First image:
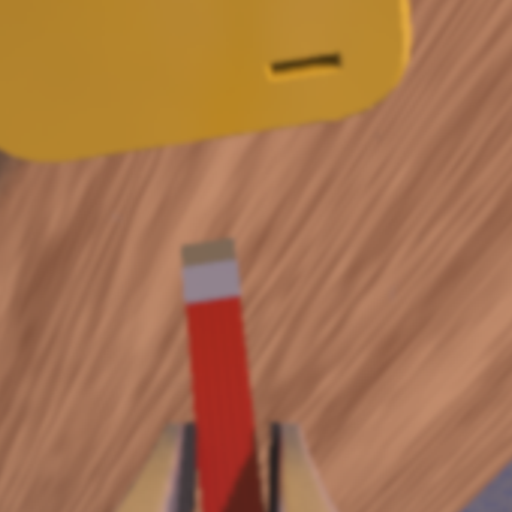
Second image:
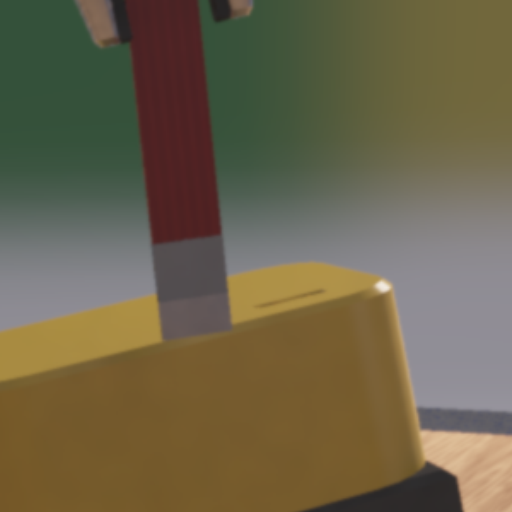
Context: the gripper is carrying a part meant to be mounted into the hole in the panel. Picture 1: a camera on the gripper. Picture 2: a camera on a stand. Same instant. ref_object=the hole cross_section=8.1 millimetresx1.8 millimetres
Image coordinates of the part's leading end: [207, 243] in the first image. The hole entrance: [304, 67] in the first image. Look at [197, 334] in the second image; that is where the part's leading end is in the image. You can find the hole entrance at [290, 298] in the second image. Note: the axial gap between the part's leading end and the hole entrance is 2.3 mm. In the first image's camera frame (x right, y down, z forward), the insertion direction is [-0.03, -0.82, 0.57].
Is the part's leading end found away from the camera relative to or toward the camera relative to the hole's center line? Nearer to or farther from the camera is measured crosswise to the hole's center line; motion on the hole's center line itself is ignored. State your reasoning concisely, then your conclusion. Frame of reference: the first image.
The first image: leading end at [207, 243], hole at [304, 67]
The second image: leading end at [197, 334], hole at [290, 298]
Let g be the gap along the axis, d the offset away from the first image's camera, and s the offset to the right in the first image
s ≈ -12.1 mm
In the first image it looks 21.2 mm out along the axis: 0.54 g + 0.84 d + 0.08 s = 21.2
In the second image it looks -1.7 mm out along the axis: 0.99 g - 0.15 d + 0.01 s = -1.7
Solving: g = 2.2 mm, d = 25.0 mm
Answer: Away

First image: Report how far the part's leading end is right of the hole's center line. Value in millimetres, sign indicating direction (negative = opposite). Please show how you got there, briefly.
Leading end at [207, 243], hole at [304, 67]
Gap along the axis ≈ 2.3 mm
Pushed straight in, it lands at [208, 231]
Its miss has a component of 95.9 px left
Scale that way ≈ 7.92 px/mm
Offset = 95.9 / 7.92 = 12.1 mm
Answer: -12.1

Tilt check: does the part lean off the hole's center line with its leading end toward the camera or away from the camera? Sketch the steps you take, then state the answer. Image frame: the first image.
If it were straight, the part would be seen about 42° from end-on
It's seen about 47° from end-on
Its rear end leans 47 - 42 = 5° away from the camera, so its leading end points toward the camera
Answer: Toward

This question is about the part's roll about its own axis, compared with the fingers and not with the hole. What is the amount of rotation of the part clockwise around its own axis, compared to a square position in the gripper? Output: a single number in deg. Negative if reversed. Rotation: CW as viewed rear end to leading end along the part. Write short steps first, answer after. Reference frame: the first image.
Across its leading end, its midline runs from [181, 247] to [234, 239]
Square in the fingers, that would run from [180, 245] to [234, 241]
So it's rolled about 5° counterclockwise
Answer: -5

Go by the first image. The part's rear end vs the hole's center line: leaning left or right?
Right

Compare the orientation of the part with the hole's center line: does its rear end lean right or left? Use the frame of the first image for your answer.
Right
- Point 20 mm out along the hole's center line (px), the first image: [310, 178]
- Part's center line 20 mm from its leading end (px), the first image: [218, 362]
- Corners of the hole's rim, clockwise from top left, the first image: [268, 65], [338, 54], [340, 68], [271, 79]
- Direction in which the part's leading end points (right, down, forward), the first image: [-0.12, -0.86, 0.49]
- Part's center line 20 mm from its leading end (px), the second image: [176, 142]
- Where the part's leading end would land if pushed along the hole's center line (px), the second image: [201, 356]

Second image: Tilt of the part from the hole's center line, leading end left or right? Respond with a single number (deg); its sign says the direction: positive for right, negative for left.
-6

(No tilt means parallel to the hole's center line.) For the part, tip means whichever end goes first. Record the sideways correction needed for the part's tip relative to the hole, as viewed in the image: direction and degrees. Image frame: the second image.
Right, 6°
